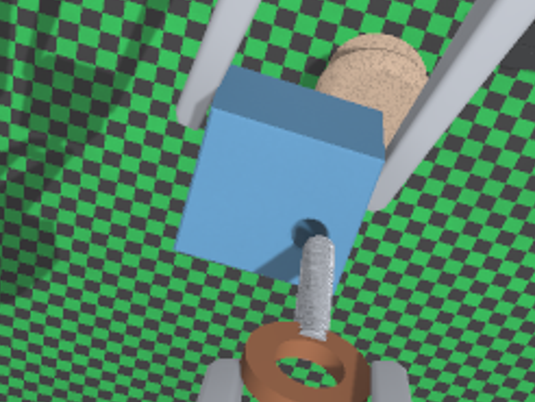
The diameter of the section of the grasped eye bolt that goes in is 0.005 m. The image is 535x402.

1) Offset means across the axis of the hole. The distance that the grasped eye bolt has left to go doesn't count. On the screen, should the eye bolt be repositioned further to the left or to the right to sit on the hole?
It should be repositioned further to the left.
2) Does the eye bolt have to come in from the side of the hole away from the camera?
Yes
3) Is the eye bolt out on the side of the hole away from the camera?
Yes
